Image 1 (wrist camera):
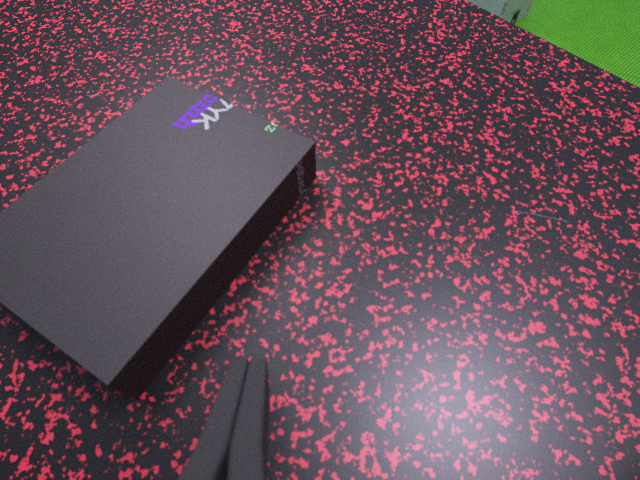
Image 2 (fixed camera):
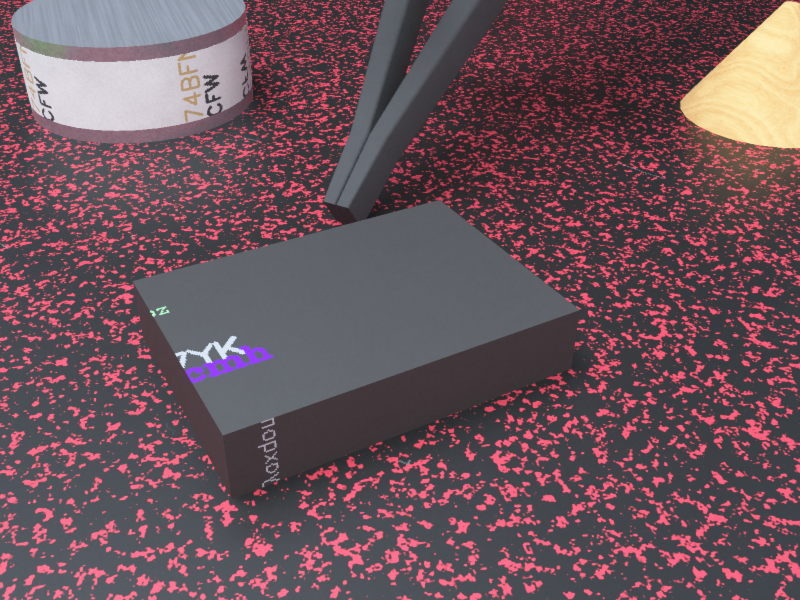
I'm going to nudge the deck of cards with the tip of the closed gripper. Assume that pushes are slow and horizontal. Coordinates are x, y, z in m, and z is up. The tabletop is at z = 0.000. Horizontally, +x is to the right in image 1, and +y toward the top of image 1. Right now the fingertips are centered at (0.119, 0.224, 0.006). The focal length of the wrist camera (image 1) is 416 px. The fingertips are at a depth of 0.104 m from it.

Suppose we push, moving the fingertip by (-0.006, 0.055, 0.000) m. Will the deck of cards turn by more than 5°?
Yes.

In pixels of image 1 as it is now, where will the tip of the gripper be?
(246, 202)

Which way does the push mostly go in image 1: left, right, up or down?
up

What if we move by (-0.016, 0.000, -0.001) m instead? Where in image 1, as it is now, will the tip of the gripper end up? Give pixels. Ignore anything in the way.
(187, 381)

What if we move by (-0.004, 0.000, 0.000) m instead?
(234, 380)

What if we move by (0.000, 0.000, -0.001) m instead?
(251, 381)

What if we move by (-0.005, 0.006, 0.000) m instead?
(235, 355)
